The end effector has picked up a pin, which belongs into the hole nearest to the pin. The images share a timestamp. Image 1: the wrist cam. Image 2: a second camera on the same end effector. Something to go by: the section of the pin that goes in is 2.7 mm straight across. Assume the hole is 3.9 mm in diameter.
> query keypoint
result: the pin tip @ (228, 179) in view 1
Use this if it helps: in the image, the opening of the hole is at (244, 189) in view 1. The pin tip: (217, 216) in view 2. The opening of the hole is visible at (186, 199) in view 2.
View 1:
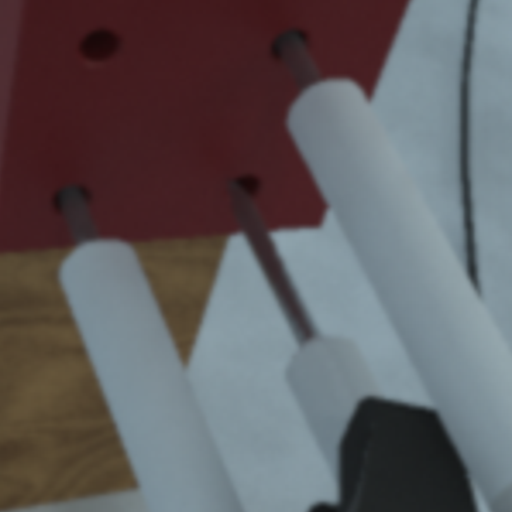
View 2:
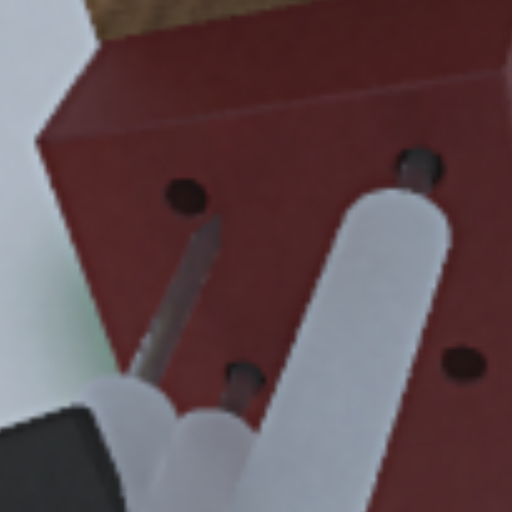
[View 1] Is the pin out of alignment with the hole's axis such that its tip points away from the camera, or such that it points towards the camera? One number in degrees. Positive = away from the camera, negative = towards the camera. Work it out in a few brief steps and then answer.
If it were straight, the pin would be seen about 50° from end-on
It's seen about 48° from end-on
Its tail end leans 50 - 48 = 2° towards the camera, so its tip points away from the camera
=> 2
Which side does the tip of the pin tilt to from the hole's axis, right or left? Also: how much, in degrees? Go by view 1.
1 deg left
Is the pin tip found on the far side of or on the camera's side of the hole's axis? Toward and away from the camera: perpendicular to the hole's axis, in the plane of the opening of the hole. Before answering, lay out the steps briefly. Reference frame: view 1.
View 1: tip at (228, 179), hole at (244, 189)
View 2: tip at (217, 216), hole at (186, 199)
Let g be the gap along the axis, d the offset away from view 1's camera, and s the offset to the right in view 1
s ≈ -1.1 mm
In view 1 it looks -1.8 mm out along the axis: 0.77 g + 0.64 d = -1.8
In view 2 it looks 3.1 mm across the axis (right is positive): -0.95 d - 0.32 s = 3.1
Solving: g = 0.1 mm, d = -2.9 mm
=> Camera's side
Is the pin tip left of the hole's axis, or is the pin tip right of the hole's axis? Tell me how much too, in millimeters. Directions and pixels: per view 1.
1.1 mm left
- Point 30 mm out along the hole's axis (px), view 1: (343, 393)
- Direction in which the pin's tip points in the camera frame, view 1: [-0.40, -0.78, 0.48]
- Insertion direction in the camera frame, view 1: [-0.39, -0.80, 0.45]
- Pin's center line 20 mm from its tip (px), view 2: (154, 354)
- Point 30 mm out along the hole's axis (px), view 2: (76, 405)
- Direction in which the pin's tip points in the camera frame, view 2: [0.38, -0.65, 0.65]
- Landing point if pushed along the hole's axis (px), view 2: (218, 215)
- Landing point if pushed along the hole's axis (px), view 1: (228, 178)
